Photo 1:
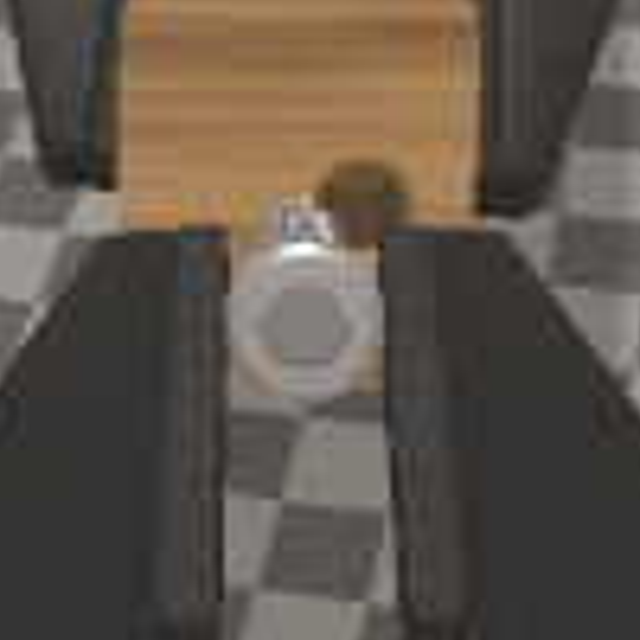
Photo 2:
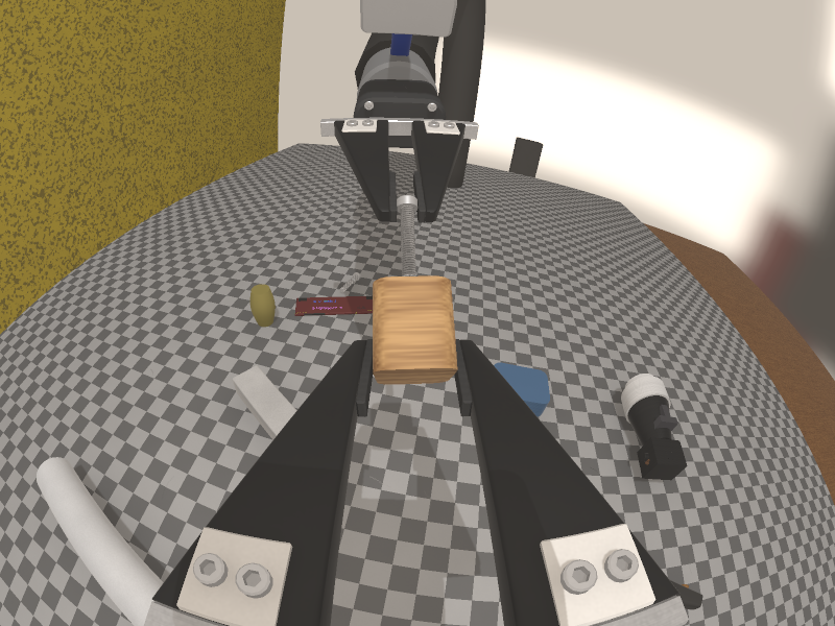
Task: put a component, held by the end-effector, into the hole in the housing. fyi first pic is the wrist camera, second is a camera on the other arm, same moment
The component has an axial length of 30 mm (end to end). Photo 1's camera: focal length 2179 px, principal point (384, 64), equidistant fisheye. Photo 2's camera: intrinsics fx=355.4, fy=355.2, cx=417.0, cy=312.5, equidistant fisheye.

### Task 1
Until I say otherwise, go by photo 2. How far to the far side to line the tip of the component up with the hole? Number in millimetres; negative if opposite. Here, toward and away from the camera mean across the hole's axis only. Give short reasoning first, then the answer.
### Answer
Photo 2: tip at (409, 278), hole at (397, 298)
Photo 1: tip at (300, 241), hole at (363, 209)
Let g be the gap along the axis, d the offset away from photo 2's camera, and s the offset to the right in photo 2
s ≈ 4.0 mm
In photo 2 it looks 6.6 mm out along the axis: 0.93 g - 0.37 d + 0.01 s = 6.6
In photo 1 it looks 1.3 mm out along the axis: 0.21 g + 0.95 d - 0.21 s = 1.3
Solving: g = 7.3 mm, d = 0.6 mm
Final answer: -0.6
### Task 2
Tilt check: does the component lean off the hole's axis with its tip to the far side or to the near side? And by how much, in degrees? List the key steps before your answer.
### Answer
Tip at (409, 278)
30 mm back along its center line: (406, 200)
If it were straight, that would be at (406, 204)
The difference has a component of 4.4 px to the near side
At about 1.62 px/mm, that's 4.4 / 1.62 = 2.7 mm
Its tail end leans asin(2.7 / 30) = 5° that way, so its tip points to the far side
Final answer: 5 degrees to the far side
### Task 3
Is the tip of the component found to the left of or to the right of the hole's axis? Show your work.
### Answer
Tip at (409, 278), hole at (397, 298)
Gap along the axis ≈ 7.3 mm
Pushed straight in, it lands at (409, 298)
Its miss has a component of 12.5 px right
Scale that way ≈ 3.11 px/mm
Offset = 12.5 / 3.11 = 4.0 mm
Final answer: Right
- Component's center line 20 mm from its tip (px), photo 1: (303, 292)
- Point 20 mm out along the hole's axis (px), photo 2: (396, 244)
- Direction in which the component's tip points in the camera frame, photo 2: [0.03, 0.97, -0.24]
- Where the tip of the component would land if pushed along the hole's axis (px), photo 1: (300, 216)
